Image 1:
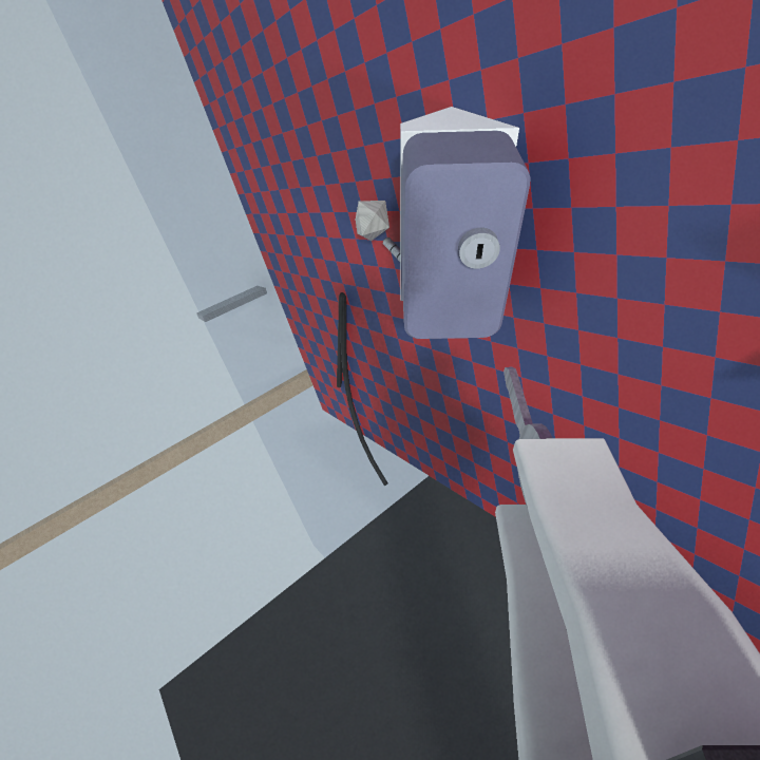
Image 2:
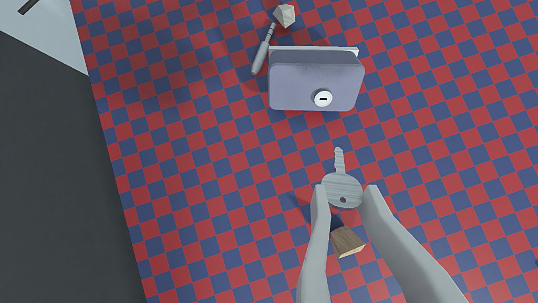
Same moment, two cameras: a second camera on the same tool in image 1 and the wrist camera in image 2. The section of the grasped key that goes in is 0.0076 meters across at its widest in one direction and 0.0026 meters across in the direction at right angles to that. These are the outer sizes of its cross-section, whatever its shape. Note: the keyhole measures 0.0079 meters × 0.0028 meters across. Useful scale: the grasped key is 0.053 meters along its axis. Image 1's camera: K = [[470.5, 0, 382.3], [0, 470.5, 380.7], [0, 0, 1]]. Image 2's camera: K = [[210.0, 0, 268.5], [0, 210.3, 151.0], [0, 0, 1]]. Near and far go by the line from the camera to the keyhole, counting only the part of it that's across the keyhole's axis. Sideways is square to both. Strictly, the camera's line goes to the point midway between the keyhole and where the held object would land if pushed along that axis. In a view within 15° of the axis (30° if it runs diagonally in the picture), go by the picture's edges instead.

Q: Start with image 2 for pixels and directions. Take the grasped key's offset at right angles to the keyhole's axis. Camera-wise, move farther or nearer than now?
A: Farther

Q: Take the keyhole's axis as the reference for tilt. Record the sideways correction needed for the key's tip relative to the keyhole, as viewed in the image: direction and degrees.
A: Left, 7°

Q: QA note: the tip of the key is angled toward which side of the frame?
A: Right

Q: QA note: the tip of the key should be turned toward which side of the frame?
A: Left
